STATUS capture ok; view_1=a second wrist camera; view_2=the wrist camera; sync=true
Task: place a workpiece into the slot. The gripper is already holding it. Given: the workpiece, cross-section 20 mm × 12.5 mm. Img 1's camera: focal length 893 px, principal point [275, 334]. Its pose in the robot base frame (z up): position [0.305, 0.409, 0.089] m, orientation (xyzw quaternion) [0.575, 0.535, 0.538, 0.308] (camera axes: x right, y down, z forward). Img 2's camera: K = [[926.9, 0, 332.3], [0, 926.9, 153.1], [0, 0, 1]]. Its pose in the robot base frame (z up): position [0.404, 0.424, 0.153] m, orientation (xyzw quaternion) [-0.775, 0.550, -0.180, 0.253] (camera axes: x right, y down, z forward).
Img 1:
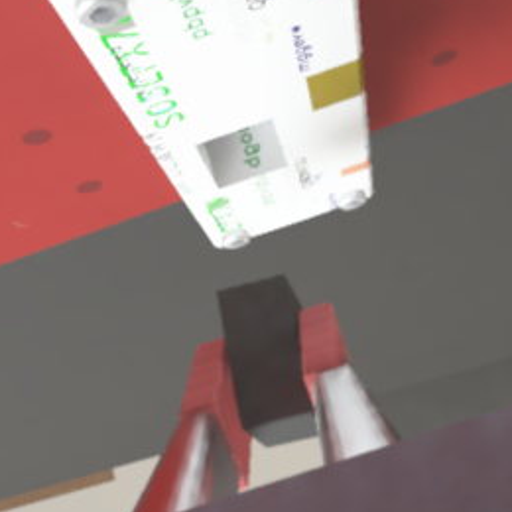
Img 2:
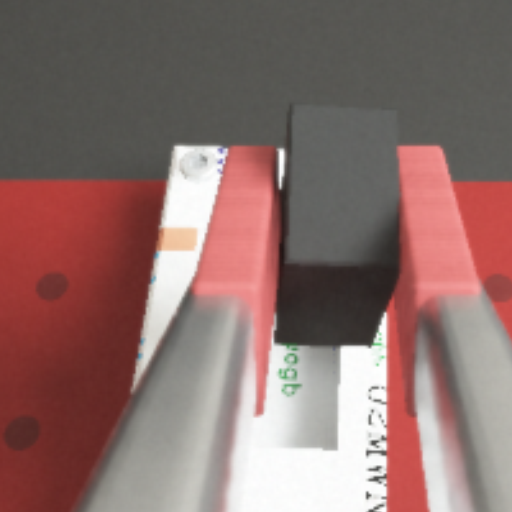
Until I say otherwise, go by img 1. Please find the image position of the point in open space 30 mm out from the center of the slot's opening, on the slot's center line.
[290, 302]

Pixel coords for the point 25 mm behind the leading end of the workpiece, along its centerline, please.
[287, 429]

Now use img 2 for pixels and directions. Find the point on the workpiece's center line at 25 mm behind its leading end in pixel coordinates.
[343, 182]

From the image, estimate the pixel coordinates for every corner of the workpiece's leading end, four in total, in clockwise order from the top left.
[279, 205], [368, 209], [371, 348], [273, 345]

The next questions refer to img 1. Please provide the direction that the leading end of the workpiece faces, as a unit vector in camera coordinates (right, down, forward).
[-0.18, -0.93, 0.31]

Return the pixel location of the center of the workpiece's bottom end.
[262, 299]

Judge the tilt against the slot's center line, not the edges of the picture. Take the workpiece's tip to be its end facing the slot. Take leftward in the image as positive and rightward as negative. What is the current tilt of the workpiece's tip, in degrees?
-5.9°

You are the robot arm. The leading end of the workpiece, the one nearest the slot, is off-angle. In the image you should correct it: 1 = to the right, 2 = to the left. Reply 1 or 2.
2

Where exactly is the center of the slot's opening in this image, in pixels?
[243, 156]

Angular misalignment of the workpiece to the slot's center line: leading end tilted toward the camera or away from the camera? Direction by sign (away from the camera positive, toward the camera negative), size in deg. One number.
4.7

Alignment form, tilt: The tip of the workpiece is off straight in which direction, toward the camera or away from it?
The tip is off straight by 4.7° away from the camera.

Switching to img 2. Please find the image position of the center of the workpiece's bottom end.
[323, 274]

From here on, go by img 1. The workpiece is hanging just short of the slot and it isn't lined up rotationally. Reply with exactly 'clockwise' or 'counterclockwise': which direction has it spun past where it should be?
counterclockwise

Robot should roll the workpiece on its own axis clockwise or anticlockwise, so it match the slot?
clockwise

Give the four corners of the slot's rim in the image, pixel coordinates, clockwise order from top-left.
[193, 144], [273, 117], [288, 166], [218, 190]

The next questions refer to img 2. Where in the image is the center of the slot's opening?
[291, 376]

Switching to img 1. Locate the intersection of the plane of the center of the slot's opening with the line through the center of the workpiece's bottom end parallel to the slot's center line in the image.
[222, 171]

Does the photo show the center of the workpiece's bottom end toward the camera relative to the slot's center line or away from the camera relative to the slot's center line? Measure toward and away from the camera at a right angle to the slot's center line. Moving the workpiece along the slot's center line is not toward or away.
away

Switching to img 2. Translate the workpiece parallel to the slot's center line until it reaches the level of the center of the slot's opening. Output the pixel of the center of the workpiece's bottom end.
[324, 357]

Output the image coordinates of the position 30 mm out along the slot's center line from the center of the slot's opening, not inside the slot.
[283, 283]

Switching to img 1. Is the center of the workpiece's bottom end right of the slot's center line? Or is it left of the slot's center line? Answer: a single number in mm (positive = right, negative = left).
-4.8

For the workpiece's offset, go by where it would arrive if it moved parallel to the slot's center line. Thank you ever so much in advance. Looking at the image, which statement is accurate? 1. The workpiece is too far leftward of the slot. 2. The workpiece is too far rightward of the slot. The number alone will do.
1

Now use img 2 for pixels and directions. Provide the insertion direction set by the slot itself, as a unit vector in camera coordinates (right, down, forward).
[0.00, 0.59, 0.81]
